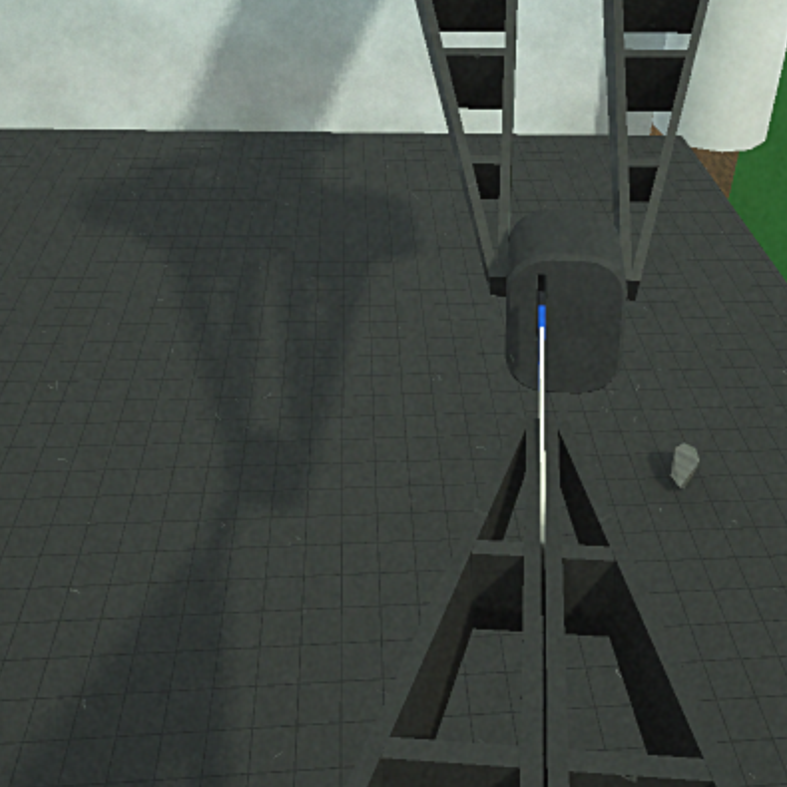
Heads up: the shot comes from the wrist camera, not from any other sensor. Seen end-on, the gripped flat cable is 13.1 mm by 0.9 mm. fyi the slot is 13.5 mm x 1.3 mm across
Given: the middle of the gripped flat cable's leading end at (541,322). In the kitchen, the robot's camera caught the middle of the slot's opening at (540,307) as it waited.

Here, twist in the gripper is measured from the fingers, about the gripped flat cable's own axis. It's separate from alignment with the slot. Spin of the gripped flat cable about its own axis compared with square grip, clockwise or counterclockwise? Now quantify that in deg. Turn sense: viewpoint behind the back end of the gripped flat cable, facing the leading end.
0°
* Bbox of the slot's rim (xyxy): [536, 275, 545, 338]
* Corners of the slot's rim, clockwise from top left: (537,275), (545,275), (543,338), (536,338)
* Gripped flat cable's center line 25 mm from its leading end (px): (541,426)
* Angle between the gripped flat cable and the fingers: 1°
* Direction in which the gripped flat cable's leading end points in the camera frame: [0.08, -0.46, 0.88]
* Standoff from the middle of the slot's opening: 4.3 mm
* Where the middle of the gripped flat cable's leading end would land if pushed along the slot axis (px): (541,307)
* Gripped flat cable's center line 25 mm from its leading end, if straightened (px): (541,426)
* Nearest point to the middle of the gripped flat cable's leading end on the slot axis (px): (540,322)
